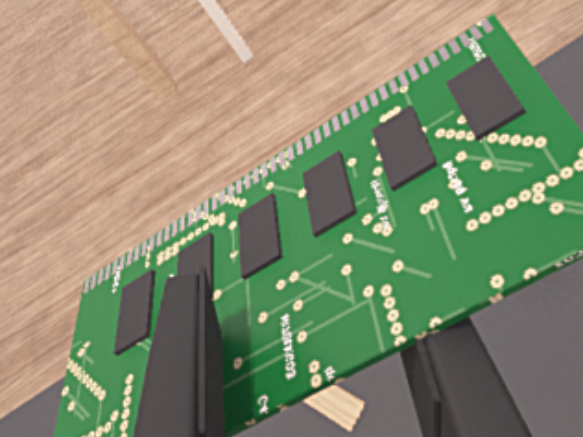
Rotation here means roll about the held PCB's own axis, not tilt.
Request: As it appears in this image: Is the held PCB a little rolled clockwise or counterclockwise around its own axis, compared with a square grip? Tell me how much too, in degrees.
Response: 32° counterclockwise
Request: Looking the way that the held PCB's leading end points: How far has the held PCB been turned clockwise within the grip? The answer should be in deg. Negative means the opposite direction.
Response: -32
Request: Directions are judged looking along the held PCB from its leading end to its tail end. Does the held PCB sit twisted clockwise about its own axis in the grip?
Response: yes
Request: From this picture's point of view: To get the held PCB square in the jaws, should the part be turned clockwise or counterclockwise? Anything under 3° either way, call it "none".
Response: clockwise
